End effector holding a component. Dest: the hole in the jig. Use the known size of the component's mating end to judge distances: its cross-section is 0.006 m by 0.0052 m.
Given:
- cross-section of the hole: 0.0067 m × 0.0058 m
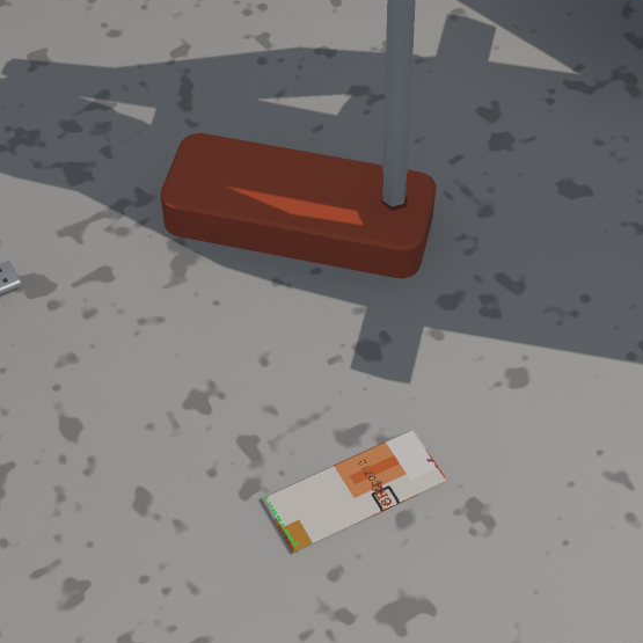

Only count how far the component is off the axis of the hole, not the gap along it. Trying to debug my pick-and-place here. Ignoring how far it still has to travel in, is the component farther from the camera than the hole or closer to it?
Closer

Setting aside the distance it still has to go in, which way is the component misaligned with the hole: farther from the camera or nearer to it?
Nearer

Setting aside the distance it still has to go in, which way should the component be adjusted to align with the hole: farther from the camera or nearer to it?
Farther

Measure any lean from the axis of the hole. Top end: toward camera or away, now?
away

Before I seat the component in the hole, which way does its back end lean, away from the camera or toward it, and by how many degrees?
Away from the camera, by 2.2 degrees.

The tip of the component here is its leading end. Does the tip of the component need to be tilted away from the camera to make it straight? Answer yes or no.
yes

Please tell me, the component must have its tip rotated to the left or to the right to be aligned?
To the left.

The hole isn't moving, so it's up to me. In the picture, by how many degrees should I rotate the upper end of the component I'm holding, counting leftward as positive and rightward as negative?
-1.6°
